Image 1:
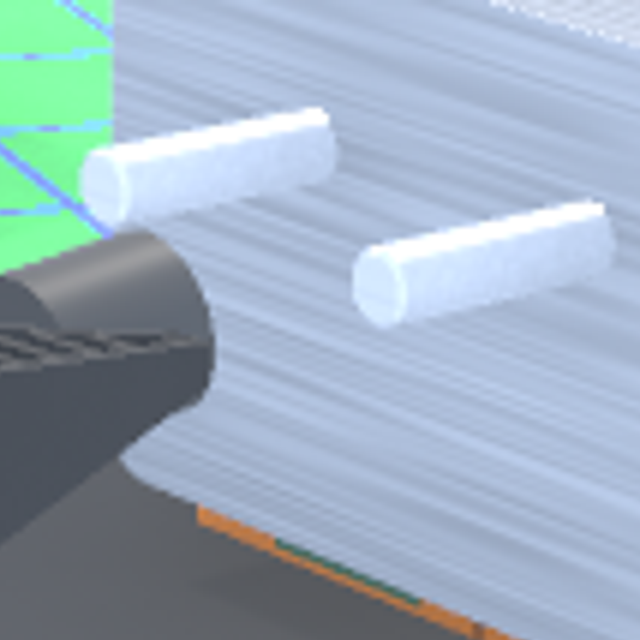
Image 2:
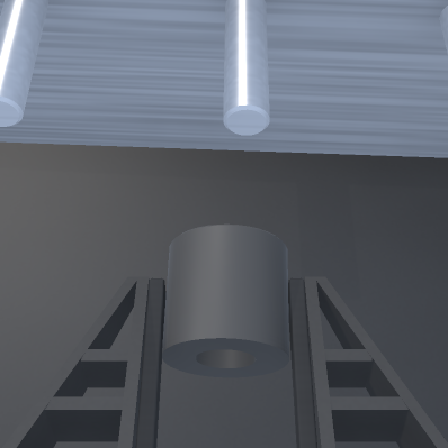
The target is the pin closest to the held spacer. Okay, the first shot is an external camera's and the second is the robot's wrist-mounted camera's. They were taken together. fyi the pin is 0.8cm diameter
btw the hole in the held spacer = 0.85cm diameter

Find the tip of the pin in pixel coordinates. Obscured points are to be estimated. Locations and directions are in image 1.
[374, 288]
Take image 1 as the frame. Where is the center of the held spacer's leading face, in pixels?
[157, 320]
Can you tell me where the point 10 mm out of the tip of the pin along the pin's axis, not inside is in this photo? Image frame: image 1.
[300, 305]
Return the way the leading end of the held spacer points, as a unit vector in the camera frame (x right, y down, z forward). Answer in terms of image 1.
[0.72, -0.41, 0.56]
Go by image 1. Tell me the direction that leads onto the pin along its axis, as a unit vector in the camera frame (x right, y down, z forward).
[0.71, -0.32, 0.63]
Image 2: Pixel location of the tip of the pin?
[246, 122]
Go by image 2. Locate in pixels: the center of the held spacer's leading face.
[228, 250]
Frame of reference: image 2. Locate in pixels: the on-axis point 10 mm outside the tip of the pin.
[246, 169]
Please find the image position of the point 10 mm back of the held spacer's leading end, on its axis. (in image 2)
[226, 313]
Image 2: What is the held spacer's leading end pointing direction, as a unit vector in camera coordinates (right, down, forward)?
[0.03, -0.84, 0.53]
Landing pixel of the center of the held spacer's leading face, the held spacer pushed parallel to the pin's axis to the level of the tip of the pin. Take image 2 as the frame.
[229, 120]
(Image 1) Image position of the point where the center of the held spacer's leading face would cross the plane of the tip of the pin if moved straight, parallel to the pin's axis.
[355, 275]
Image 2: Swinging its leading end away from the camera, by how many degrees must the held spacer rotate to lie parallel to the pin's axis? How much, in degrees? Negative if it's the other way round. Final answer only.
6
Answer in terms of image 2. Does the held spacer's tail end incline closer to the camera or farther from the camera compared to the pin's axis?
Farther
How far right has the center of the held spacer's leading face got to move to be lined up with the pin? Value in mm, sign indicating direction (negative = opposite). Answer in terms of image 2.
3
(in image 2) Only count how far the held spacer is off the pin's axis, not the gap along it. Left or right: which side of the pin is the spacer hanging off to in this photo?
left
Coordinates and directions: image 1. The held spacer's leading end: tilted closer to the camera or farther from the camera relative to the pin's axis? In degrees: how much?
3° closer
